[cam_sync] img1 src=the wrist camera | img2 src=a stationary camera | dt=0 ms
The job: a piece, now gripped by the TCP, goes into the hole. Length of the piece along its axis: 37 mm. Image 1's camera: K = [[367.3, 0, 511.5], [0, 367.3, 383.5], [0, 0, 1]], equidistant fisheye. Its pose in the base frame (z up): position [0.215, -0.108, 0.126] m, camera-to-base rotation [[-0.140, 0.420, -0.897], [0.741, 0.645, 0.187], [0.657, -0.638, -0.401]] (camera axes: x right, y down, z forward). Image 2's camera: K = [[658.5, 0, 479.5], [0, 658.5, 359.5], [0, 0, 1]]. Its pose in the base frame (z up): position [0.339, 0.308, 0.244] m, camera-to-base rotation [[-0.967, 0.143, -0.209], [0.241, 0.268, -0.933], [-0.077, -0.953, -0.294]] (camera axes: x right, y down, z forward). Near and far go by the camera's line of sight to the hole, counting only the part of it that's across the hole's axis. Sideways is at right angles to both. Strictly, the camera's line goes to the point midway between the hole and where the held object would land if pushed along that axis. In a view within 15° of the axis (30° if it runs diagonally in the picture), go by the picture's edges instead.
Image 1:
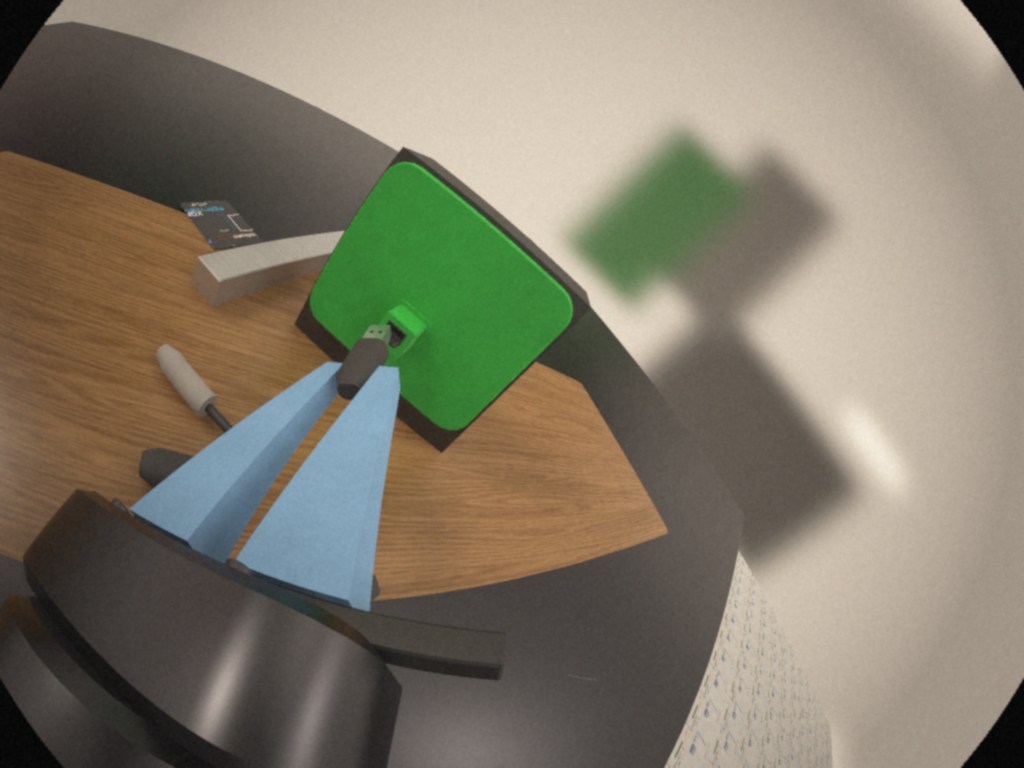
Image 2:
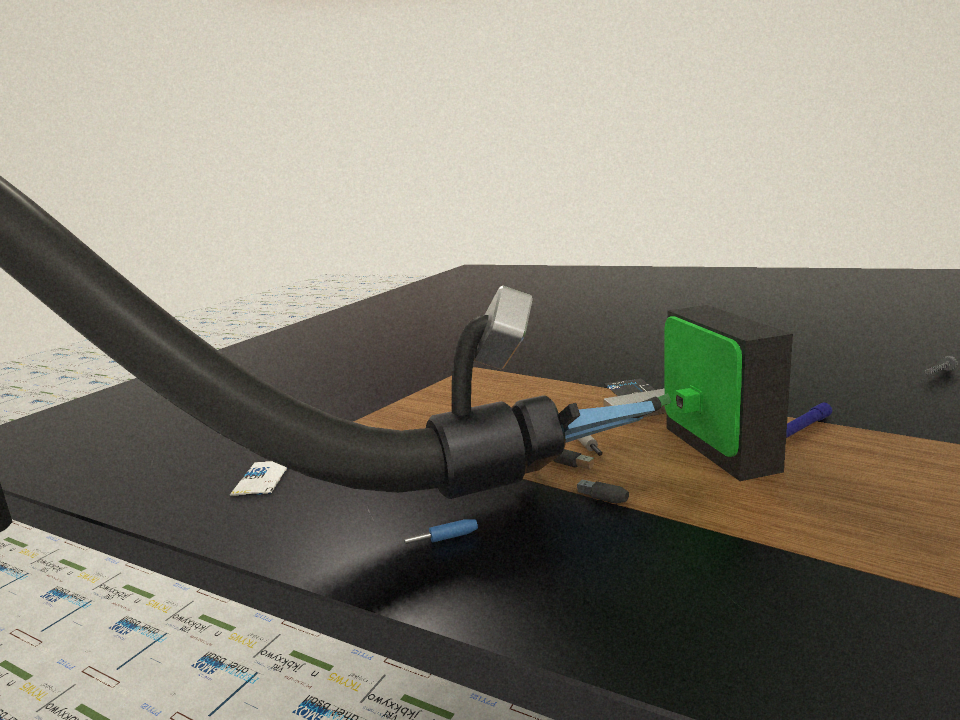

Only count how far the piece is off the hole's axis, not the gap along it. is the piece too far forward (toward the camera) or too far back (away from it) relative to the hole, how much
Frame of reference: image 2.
too far back, 1 mm
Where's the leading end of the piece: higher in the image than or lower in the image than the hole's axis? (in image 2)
higher
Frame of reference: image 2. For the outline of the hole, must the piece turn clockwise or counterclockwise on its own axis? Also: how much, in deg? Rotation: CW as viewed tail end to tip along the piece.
37° clockwise
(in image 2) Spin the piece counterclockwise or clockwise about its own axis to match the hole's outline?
clockwise
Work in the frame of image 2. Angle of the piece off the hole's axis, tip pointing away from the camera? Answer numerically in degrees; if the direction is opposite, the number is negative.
11
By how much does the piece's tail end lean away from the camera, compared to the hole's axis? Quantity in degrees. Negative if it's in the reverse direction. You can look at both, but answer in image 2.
-11
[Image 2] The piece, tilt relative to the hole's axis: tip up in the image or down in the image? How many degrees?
10° up
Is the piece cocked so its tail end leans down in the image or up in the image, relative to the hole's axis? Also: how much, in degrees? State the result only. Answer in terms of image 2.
10° down
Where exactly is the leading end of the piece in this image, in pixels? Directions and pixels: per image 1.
[381, 332]
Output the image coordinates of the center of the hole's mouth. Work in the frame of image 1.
[392, 335]
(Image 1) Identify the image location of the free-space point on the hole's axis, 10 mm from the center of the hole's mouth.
[381, 343]
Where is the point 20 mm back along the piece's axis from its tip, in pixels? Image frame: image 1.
[365, 361]
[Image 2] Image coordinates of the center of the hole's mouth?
[679, 401]
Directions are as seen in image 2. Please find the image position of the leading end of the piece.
[667, 399]
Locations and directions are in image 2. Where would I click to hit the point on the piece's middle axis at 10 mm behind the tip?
[657, 402]
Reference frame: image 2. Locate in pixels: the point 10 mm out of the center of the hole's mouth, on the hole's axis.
[668, 403]
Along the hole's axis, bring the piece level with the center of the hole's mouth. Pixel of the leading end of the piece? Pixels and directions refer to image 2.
[677, 397]
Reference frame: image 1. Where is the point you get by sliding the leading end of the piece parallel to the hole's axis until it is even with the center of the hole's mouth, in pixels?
[391, 326]
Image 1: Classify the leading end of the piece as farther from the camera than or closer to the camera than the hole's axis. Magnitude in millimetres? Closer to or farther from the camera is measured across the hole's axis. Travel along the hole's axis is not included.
2 mm closer
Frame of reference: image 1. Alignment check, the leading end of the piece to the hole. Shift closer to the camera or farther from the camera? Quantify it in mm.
2 mm farther
